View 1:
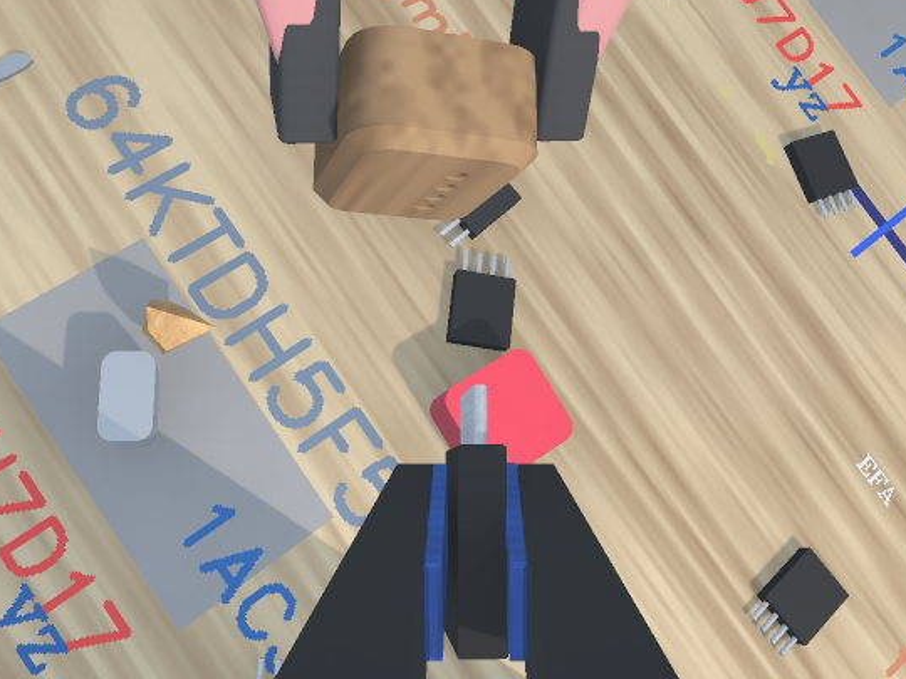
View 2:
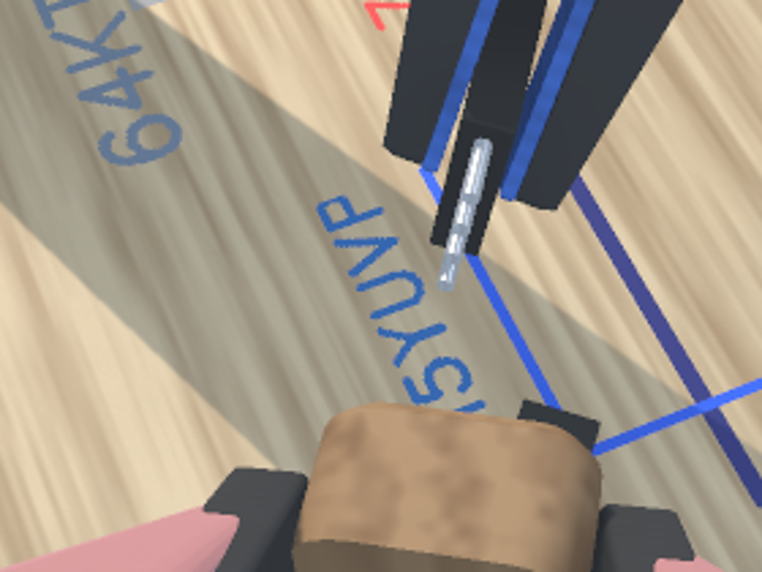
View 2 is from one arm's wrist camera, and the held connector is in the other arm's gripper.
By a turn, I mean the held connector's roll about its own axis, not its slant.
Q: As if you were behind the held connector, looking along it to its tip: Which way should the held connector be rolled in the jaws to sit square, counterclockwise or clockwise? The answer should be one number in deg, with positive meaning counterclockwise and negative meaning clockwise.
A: +6
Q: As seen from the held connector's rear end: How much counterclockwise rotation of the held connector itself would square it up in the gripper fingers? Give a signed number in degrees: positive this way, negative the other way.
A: +6
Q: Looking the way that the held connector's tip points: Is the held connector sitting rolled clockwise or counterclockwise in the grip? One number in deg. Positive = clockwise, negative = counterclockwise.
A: +6
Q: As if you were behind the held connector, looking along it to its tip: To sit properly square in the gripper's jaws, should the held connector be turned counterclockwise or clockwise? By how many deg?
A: counterclockwise, 6°
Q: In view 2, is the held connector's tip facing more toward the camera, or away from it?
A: toward
